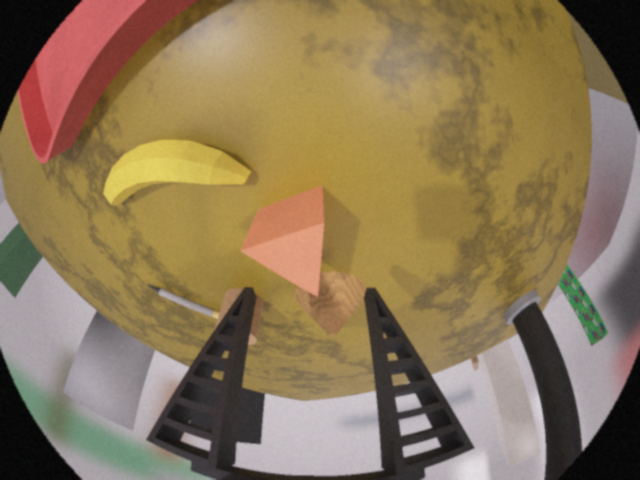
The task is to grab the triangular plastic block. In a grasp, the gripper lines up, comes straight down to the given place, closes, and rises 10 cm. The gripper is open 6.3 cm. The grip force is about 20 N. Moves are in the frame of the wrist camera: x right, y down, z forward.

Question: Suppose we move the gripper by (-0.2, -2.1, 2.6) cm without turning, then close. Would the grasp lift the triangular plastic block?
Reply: Yes
